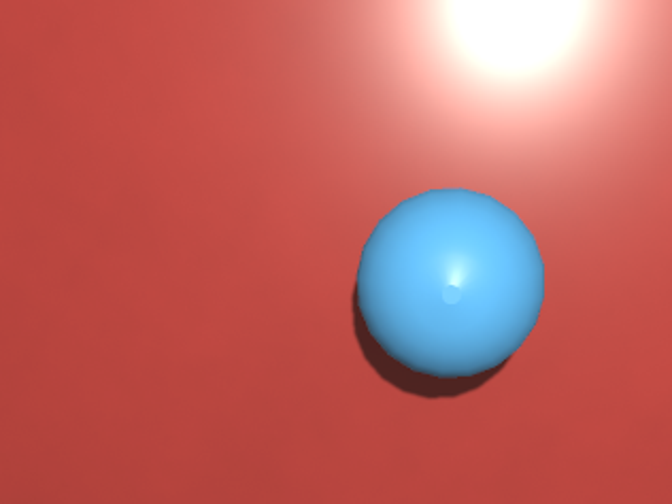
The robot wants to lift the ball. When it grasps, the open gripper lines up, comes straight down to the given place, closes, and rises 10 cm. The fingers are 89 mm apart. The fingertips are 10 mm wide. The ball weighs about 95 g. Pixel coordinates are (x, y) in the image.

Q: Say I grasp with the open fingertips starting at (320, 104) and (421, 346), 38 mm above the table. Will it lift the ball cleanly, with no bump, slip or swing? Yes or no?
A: No
